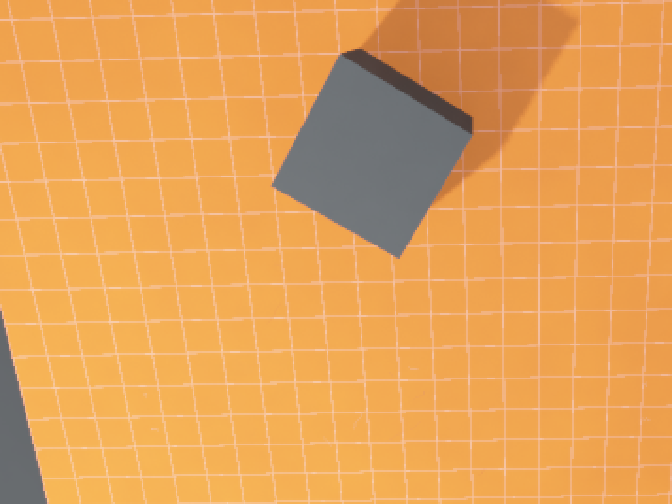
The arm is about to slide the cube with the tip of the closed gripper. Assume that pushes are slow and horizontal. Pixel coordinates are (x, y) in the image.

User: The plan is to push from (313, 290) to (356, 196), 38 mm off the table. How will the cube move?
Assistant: It slides along with almost no turn.

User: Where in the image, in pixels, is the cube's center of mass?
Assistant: (378, 149)
